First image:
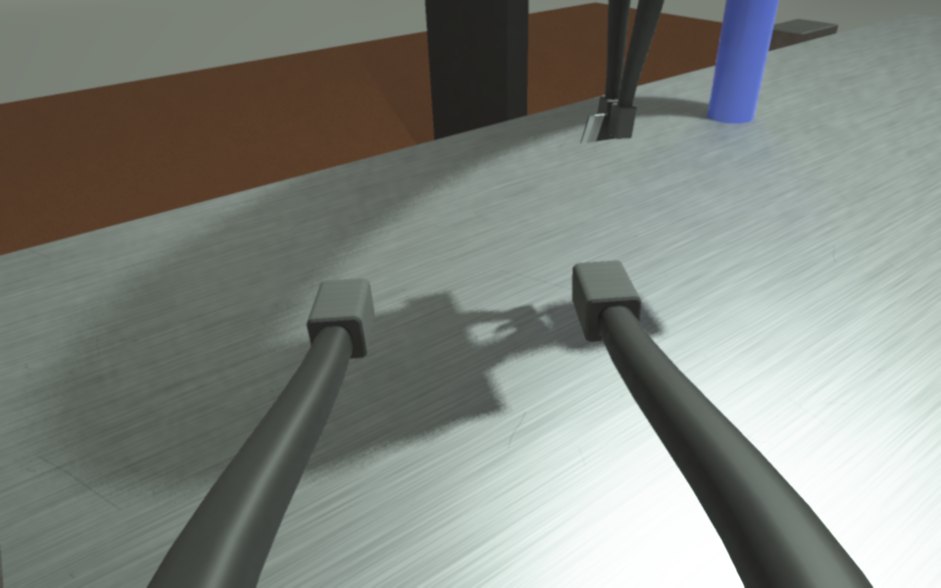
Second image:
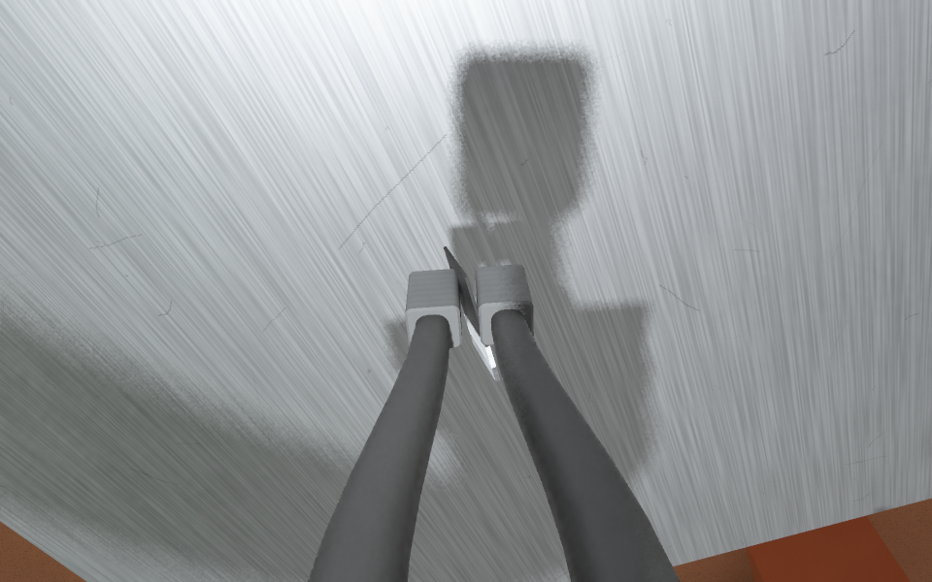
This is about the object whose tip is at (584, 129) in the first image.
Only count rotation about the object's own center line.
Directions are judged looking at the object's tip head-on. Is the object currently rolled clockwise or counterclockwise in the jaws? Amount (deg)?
Clockwise, 16 degrees
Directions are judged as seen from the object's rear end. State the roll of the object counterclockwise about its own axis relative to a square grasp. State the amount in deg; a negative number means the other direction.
16
